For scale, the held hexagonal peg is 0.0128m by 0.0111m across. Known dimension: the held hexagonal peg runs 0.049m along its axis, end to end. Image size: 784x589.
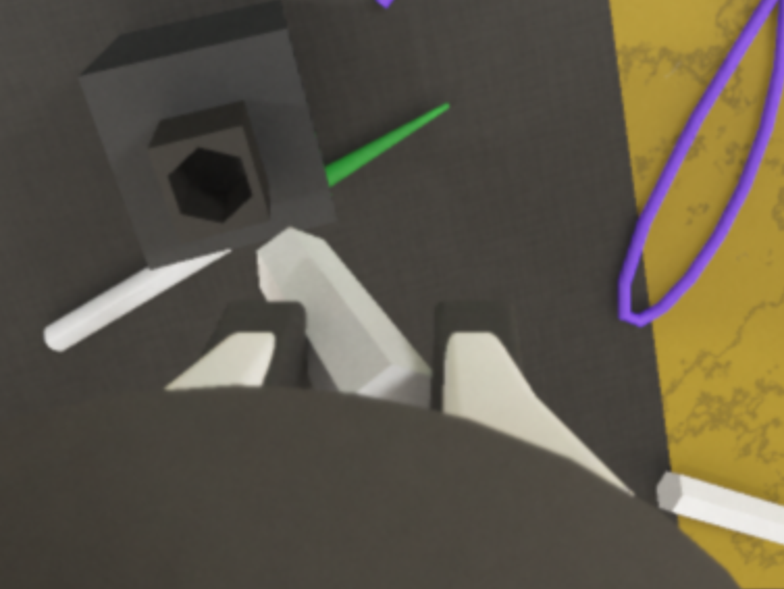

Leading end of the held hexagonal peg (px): (292, 263)
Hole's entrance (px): (210, 186)
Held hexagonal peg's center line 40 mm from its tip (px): (368, 376)
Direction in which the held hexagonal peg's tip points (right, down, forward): [-0.41, -0.27, 0.87]
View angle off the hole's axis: 19°
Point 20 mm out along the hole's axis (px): (203, 232)
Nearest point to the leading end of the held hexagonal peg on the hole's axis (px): (209, 193)
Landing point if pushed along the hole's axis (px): (291, 255)
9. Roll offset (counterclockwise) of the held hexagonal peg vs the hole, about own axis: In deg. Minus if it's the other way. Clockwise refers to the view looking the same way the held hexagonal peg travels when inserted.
-11
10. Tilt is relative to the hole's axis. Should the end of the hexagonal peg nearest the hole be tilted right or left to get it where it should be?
right
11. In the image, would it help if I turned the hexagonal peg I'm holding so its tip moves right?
Yes
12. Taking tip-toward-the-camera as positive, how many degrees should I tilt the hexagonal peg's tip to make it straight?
3 degrees
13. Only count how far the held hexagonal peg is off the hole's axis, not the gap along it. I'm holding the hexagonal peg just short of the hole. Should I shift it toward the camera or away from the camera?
I should shift it toward the camera.
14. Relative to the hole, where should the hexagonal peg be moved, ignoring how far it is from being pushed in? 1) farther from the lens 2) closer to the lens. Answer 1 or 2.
2
